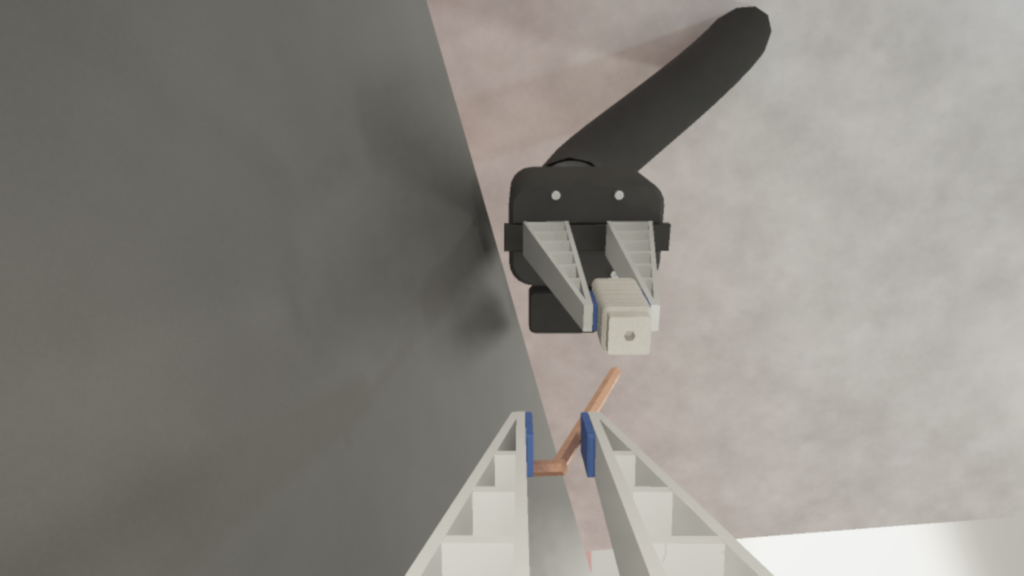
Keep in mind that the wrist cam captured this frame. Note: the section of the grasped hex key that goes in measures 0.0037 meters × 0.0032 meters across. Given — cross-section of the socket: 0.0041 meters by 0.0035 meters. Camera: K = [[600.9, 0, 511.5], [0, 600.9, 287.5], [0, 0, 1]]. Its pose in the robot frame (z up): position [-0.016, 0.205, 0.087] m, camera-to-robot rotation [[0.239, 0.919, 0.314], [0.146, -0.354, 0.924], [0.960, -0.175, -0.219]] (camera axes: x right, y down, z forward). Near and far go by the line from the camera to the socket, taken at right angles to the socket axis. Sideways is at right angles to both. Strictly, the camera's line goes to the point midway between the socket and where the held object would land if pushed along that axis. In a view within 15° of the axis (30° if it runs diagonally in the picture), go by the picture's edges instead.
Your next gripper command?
Swing the grasped hex key's rear end 21° right and 9° away from the camera, pivoting on its tip. Roll it 18° clockwise, as seen from its rear end. Shift the grasped hex key 8.2 mm right and 2.2 mm toward the camera. Then slide it straight in.

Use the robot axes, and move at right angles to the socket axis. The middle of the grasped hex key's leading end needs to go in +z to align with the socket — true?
Yes

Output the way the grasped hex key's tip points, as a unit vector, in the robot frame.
[0.10, 0.96, 0.25]

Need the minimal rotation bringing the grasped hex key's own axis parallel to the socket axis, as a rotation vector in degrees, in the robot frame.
[-22, 1, 6]

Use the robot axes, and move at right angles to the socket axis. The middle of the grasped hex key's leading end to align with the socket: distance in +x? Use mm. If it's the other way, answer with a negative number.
-3.4

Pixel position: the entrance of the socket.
[629, 336]

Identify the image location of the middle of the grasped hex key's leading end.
[615, 371]

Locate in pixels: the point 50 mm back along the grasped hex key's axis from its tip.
[562, 458]

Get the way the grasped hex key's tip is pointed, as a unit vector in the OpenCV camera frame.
[0.40, -0.30, 0.87]

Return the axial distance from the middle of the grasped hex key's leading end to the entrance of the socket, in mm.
15.9 mm

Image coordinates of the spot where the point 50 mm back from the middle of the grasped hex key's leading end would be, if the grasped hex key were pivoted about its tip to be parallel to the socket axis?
[648, 470]

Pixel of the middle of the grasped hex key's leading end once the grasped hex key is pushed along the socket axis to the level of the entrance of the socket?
[608, 350]
